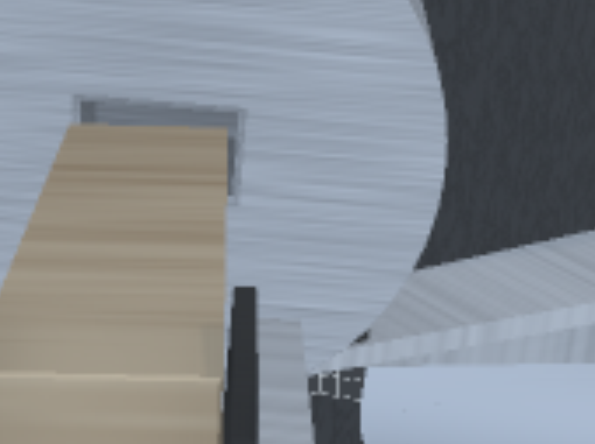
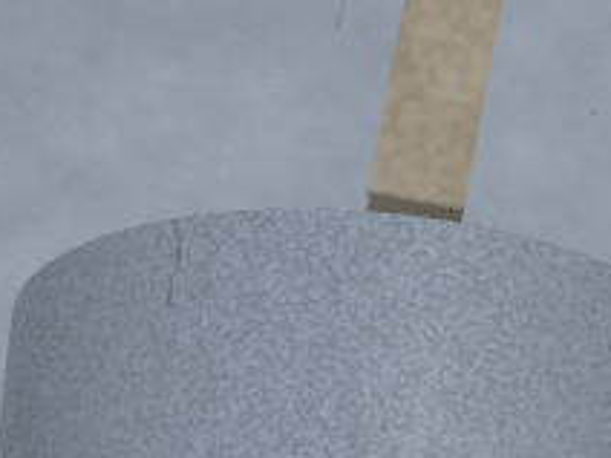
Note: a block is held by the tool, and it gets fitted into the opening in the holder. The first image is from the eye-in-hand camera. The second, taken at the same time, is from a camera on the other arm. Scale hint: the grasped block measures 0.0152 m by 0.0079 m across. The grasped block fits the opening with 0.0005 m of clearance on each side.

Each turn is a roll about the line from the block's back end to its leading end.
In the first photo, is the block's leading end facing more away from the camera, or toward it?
away
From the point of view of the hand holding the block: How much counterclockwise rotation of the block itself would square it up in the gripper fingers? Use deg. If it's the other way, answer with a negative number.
-3
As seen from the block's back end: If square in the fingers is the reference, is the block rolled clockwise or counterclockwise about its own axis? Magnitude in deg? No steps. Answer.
counterclockwise, 3 degrees
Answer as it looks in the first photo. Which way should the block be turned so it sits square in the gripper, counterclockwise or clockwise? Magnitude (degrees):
clockwise, 3 degrees
